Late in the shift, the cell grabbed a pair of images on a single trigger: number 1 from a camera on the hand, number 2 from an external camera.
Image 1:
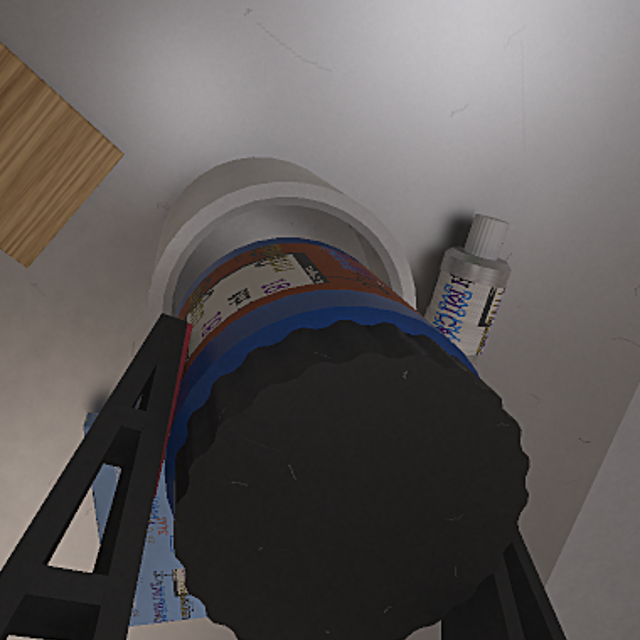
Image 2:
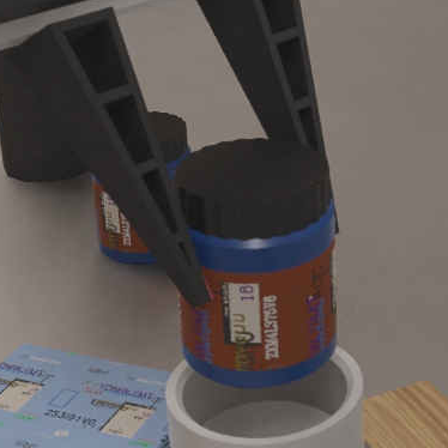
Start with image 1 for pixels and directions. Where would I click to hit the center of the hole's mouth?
(288, 323)

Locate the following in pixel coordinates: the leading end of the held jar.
(286, 350)

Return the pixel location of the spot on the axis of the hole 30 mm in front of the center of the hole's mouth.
(310, 374)

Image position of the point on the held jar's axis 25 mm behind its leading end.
(307, 397)

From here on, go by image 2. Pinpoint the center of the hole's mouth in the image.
(264, 383)

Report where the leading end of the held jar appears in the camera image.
(260, 346)

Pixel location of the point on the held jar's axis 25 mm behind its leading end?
(256, 279)

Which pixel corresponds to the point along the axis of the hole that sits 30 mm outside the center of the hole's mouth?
(260, 303)

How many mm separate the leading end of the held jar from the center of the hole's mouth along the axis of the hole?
12.5 mm

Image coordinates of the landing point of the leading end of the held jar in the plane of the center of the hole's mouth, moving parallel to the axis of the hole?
(261, 379)

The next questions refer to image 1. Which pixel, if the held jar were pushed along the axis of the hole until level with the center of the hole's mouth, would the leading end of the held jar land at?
(279, 331)

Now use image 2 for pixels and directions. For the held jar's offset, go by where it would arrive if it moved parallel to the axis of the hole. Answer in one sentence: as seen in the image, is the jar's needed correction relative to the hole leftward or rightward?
Its needed correction is rightward.

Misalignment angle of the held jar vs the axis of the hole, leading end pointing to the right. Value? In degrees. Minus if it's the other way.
-1

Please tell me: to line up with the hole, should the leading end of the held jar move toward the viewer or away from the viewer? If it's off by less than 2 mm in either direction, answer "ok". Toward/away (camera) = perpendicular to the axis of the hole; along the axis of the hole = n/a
toward

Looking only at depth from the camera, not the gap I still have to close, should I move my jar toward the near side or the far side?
Toward the near side.

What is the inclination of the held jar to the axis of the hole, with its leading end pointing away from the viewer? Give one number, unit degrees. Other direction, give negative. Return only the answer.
+1
